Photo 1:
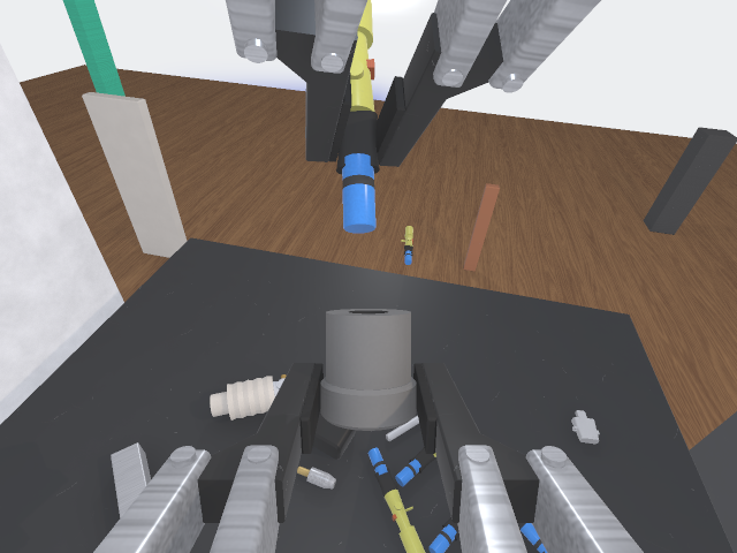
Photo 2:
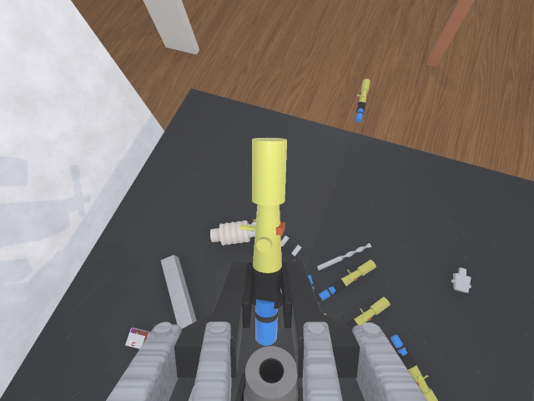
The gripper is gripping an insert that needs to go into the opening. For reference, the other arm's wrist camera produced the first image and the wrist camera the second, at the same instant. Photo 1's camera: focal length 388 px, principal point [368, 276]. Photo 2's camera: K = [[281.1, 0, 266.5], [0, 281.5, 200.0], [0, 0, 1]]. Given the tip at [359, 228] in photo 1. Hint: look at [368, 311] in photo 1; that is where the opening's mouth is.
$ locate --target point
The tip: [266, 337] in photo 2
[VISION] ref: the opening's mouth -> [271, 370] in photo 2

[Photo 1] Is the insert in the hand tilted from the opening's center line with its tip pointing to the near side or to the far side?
Near side
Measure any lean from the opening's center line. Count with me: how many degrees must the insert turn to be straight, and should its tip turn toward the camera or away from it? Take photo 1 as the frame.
10 degrees, away from the camera.
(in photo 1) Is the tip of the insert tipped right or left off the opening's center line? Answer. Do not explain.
Right
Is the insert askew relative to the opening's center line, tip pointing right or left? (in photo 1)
Right
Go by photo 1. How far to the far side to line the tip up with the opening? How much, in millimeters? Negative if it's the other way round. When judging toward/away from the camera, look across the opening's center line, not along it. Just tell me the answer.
+0.8
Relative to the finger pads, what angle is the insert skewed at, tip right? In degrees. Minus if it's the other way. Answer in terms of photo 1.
-1
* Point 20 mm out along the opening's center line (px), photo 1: [368, 245]
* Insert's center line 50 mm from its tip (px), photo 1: [355, 78]
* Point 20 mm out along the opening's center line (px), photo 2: [272, 343]
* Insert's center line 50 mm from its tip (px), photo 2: [267, 234]
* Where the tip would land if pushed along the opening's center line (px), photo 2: [265, 370]
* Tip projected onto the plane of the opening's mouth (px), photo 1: [359, 312]
